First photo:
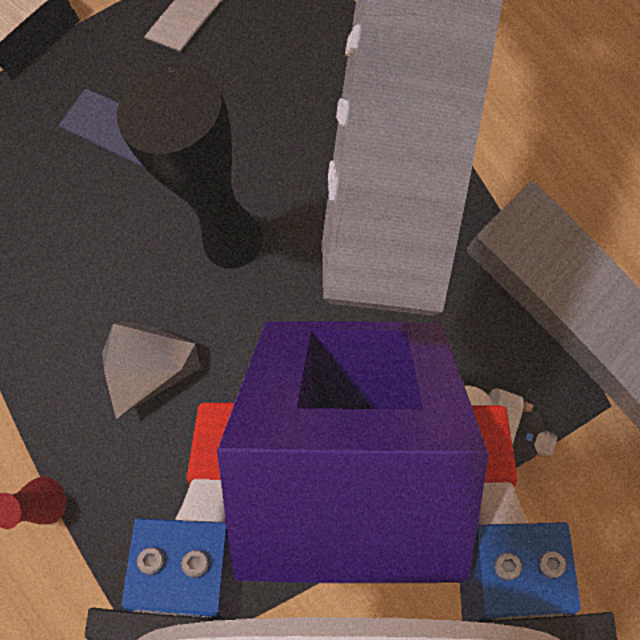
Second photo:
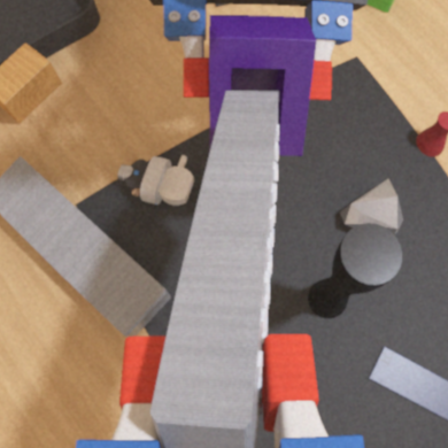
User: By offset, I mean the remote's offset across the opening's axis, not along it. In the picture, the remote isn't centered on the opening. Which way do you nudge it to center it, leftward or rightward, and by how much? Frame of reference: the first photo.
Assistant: Leftward, 2.3 mm
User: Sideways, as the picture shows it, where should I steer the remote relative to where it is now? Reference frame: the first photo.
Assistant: Further left
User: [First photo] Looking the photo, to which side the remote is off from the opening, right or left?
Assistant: Right
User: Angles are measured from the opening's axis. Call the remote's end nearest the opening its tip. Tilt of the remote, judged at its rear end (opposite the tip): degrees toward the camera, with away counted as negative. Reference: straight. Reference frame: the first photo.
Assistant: 2°
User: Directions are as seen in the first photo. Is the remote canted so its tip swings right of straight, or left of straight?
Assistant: Left
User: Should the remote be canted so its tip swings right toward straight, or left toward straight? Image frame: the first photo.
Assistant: Right
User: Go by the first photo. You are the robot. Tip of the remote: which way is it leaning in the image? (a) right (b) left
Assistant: b
